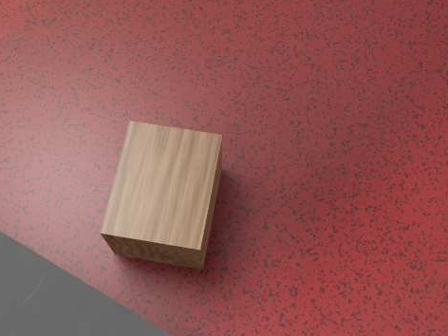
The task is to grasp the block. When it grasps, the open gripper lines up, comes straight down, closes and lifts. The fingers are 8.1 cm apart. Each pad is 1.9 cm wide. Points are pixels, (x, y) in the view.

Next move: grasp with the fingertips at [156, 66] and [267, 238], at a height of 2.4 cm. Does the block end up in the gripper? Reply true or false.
false
